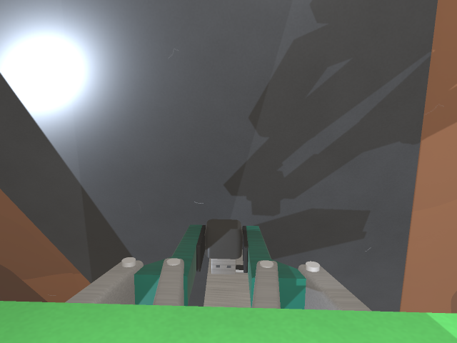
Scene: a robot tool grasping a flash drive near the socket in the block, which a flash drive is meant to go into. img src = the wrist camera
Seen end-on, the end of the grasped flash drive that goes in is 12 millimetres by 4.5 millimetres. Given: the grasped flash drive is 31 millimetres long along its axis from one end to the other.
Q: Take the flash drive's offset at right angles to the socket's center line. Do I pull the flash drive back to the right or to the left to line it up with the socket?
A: right
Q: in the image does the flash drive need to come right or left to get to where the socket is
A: right
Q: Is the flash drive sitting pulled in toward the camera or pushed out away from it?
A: Pulled in toward the camera, 8.4 mm.
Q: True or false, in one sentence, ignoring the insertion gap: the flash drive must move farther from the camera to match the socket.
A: True, it must move farther from the camera.
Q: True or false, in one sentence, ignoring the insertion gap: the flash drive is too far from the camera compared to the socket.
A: False, it is not too far from the camera.
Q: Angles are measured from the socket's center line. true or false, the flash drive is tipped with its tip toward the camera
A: true
